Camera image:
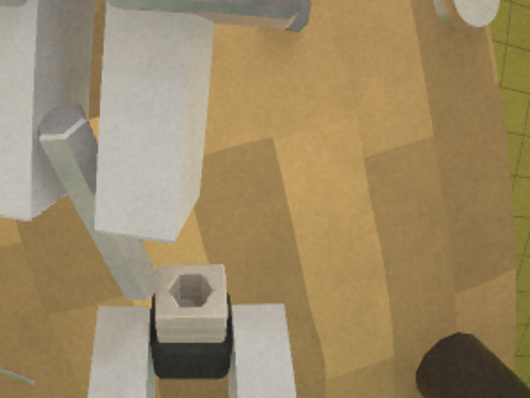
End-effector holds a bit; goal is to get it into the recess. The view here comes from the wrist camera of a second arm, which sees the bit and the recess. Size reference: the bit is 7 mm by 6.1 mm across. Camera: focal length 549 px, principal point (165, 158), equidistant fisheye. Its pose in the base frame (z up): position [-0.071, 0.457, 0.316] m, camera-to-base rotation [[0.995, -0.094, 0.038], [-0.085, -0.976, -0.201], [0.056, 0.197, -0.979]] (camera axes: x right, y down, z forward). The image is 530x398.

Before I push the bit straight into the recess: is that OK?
Not yet. Tilt the bit's back end 11° right, pivoting on its leading end. Turn it 11° counterclockwise, as seen from its back end. Move the bit 8.2 mm right. Then push it straight in.

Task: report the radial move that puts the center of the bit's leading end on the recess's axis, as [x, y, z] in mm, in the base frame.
[8.2, -0.2, 0.4]

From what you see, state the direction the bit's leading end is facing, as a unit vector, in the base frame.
[0.19, -0.84, -0.51]

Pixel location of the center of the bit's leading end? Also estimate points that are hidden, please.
(141, 285)

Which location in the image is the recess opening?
(190, 289)

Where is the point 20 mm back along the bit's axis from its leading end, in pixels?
(103, 209)

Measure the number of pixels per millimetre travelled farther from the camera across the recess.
5.0

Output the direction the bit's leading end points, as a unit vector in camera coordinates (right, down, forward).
[0.23, 0.70, 0.68]

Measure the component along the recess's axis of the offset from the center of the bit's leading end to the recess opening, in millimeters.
1.9

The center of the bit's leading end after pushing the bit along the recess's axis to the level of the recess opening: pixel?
(142, 291)

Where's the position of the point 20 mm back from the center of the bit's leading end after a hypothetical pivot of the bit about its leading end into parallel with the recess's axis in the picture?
(130, 206)

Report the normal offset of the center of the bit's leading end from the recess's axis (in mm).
8.2
